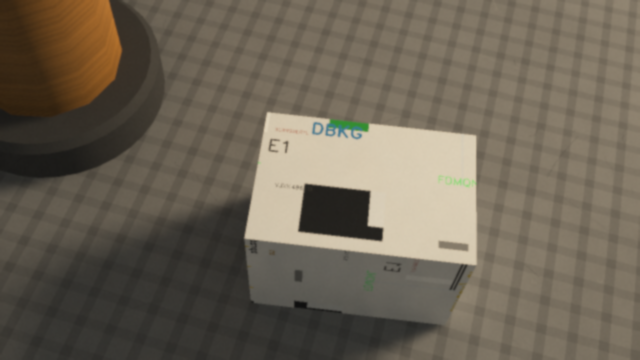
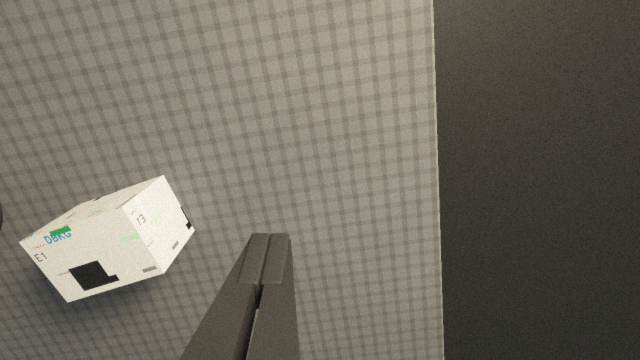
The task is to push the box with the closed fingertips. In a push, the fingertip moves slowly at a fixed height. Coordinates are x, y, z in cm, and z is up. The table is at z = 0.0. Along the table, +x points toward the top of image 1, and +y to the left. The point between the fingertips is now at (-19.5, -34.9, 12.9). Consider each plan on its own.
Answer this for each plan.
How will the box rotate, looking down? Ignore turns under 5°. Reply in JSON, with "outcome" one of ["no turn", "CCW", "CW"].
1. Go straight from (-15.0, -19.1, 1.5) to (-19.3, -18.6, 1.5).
{"outcome": "CCW"}
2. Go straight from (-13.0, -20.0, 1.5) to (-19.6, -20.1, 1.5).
{"outcome": "CCW"}
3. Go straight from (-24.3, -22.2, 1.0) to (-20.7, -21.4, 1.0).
{"outcome": "no turn"}
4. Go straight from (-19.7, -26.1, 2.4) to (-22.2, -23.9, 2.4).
{"outcome": "CW"}
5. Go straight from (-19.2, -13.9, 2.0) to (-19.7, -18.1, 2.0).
{"outcome": "no turn"}
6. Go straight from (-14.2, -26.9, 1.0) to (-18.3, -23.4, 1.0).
{"outcome": "CW"}
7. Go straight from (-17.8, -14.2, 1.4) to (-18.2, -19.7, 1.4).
{"outcome": "CW"}
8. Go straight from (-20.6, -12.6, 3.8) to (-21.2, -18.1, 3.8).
{"outcome": "CCW"}
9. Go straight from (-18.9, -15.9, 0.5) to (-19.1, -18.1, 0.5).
{"outcome": "no turn"}
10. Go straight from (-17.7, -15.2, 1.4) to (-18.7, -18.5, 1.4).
{"outcome": "no turn"}
